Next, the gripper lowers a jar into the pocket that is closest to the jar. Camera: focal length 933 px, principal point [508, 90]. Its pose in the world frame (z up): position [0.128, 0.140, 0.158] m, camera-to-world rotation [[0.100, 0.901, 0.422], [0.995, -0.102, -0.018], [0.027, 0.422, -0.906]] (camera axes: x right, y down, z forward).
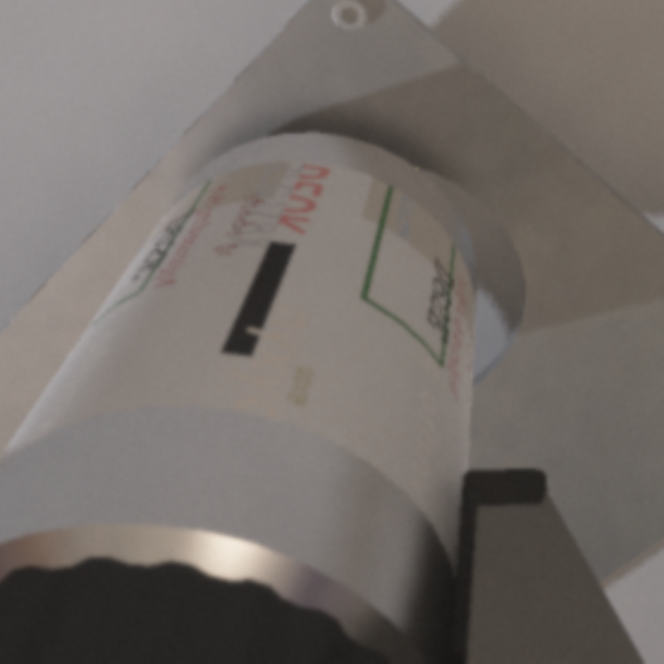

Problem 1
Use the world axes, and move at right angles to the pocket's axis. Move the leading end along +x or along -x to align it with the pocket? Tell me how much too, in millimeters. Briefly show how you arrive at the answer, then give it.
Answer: Move right ≈ 8.7 mm, along [0.34, 0.94, 0.00]
Move farther from the camera ≈ 6.6 mm, along [0.94, -0.34, 0.00]
x: 8.7 × 0.34 + 6.6 × 0.94 = 9.2 mm
Final answer: +x, 9.2 mm
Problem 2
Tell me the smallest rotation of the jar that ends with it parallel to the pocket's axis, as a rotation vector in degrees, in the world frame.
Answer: [-1, 3, 0]
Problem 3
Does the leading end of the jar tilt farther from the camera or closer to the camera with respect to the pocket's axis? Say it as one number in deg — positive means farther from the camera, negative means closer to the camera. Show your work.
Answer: Leading end at [321, 269]
50 mm back along its center line: [242, 506]
If it were straight, that would be at [256, 520]
The difference has a component of 11.6 px closer to the camera
At about 6.03 px/mm, that's 11.6 / 6.03 = 1.9 mm
Its rear end leans asin(1.9 / 50) = 2° that way, so its leading end points farther from the camera
Final answer: 2
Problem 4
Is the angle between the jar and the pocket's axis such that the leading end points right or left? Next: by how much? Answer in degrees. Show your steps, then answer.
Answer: Leading end at [321, 269]
50 mm back along its center line: [242, 506]
If it were straight, that would be at [256, 520]
The difference has a component of 15.8 px left
At about 8.6 px/mm, that's 15.8 / 8.6 = 1.8 mm
Its rear end leans asin(1.8 / 50) = 2° that way, so its leading end points right
Final answer: Right, 2°
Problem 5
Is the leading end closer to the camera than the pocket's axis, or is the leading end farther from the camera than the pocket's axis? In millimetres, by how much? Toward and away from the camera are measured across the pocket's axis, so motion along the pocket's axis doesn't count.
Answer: Closer, 6.6 mm
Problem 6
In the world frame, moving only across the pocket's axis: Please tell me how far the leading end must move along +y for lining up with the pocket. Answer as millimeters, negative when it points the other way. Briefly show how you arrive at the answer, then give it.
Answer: Move right ≈ 8.7 mm, along [0.34, 0.94, 0.00]
Move farther from the camera ≈ 6.6 mm, along [0.94, -0.34, 0.00]
y: 8.7 × 0.94 + 6.6 × -0.34 = 5.9 mm
Final answer: 5.9
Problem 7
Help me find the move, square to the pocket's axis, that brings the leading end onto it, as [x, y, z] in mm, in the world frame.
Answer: [9.2, 5.9, 0.0]
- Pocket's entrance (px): [368, 296]
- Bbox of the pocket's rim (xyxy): [208, 159, 524, 415]
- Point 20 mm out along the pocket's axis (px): [354, 376]
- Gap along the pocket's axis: 3.7 mm
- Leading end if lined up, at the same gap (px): [365, 310]
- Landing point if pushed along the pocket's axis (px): [324, 256]
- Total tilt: 3°
